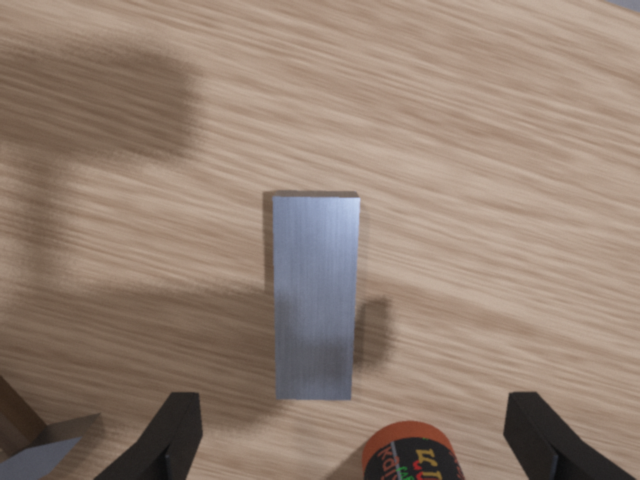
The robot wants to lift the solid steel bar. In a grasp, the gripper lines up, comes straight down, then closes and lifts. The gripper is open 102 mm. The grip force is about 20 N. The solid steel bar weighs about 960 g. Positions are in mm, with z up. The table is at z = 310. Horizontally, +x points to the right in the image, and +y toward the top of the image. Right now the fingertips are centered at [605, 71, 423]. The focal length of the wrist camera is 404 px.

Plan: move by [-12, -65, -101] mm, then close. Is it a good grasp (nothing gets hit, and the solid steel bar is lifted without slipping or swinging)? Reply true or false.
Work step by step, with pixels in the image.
Open fingertips: [237, 390] and [401, 390]
Their height above the table: 11 mm
Way in: clear.
The fingers overlap it by 11 mm from their tips.
Width at the pads: 44 mm
Once gripped, the pads press on it head-on.
Weight: about 960 g
Center of mass: [315, 297], 59 mm horizontally from the middle of where it's gripped
That's more twist than the pads can resist.
Answer: false

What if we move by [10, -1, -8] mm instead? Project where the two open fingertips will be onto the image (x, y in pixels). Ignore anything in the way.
[237, 399] and [524, 399]

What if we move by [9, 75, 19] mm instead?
[189, 206] and [615, 204]

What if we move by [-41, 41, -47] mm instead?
[129, 254] and [372, 254]

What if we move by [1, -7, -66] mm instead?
[242, 335] and [448, 335]

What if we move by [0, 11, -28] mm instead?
[219, 340] and [477, 340]

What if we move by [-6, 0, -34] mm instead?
[209, 358] and [453, 357]
